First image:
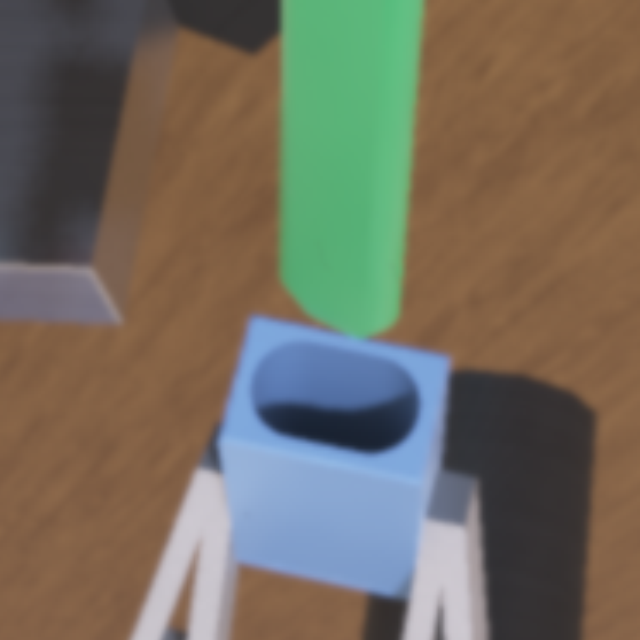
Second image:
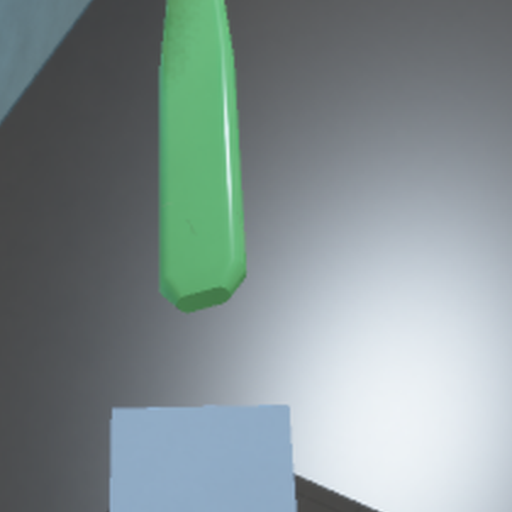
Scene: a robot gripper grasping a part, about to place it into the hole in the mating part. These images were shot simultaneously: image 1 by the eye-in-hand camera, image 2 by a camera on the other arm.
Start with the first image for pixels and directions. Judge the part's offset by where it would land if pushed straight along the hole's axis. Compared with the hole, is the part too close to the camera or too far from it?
Too close
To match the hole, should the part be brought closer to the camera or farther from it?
Farther
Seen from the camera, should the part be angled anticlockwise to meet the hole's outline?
Yes
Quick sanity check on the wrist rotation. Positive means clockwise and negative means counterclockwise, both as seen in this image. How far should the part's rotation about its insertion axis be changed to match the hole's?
-18°
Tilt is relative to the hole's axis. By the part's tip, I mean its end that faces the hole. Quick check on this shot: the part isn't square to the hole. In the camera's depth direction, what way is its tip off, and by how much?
Toward the camera, 8°
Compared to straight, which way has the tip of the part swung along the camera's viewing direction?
Toward the camera
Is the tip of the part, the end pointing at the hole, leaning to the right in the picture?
No
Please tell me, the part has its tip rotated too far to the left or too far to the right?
Too far to the left.
